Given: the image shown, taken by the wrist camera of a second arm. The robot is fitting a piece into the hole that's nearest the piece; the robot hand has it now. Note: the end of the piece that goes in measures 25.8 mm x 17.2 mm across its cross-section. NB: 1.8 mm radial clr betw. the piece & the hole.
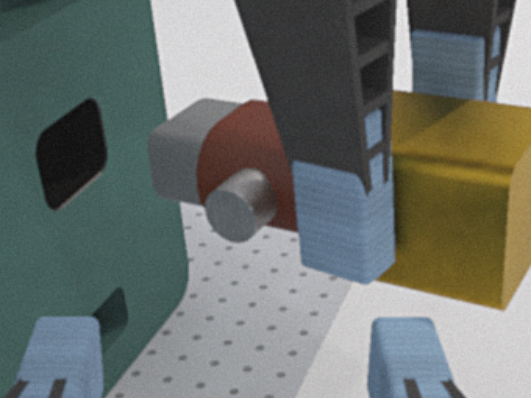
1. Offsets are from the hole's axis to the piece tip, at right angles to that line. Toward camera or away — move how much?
2.1 mm away from the camera.

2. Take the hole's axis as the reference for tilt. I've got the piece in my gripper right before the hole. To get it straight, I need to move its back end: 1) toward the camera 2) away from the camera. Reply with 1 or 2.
2

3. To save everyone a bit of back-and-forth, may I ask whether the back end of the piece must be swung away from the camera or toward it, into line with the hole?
Away

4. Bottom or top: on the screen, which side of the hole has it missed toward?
top

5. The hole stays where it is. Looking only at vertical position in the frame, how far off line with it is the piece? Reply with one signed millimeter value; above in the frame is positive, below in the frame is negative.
+4.3 mm

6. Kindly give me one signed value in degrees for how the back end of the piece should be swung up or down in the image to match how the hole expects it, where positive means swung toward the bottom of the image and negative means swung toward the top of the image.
-4°

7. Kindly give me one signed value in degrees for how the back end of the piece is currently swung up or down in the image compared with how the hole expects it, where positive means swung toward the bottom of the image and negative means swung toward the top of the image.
+4°
